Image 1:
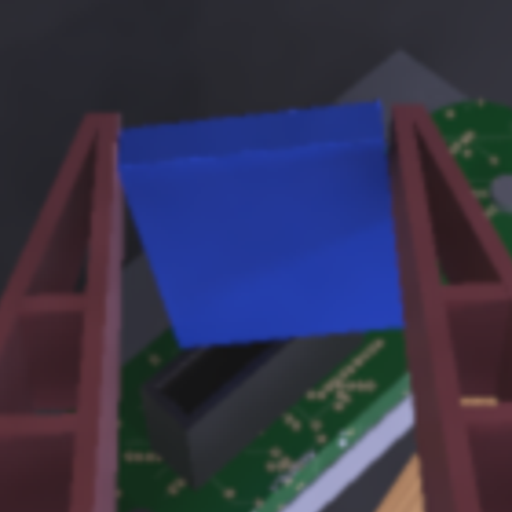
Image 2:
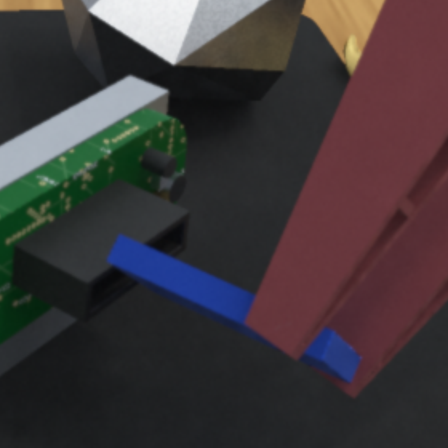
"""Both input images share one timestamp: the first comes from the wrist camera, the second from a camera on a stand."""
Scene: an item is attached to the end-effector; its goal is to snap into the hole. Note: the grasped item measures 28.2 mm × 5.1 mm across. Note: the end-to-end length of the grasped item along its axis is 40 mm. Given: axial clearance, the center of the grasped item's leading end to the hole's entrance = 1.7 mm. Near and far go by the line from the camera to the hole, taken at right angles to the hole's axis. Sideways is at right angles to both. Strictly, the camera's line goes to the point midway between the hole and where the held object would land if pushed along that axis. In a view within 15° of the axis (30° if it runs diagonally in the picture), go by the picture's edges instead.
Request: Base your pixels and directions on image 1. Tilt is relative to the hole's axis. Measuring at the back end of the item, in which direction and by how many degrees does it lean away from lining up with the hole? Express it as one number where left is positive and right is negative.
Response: +6.2°

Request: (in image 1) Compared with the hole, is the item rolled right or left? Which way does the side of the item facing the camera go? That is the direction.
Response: Left

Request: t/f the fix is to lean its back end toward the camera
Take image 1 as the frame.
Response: false
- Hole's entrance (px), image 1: [255, 330]
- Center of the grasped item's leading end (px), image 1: [291, 320]
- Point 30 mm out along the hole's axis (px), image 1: [249, 190]
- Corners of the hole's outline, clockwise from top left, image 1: [158, 386], [319, 251], [349, 276], [187, 414]
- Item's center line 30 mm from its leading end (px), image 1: [260, 186]
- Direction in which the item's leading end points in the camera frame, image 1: [0.15, 0.54, 0.83]
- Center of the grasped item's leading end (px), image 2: [136, 264]
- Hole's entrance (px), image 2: [139, 265]
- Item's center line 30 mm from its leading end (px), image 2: [288, 334]
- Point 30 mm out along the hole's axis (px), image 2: [281, 335]
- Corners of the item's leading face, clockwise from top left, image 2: [118, 233], [164, 267], [153, 291], [106, 260]
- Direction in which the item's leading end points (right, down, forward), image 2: [-0.83, -0.32, 0.47]
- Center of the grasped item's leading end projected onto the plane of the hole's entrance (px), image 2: [129, 260]
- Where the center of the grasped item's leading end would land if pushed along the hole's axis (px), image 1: [291, 327]

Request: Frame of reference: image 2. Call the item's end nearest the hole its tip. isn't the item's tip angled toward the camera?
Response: yes

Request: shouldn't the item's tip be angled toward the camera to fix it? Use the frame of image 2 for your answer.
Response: no
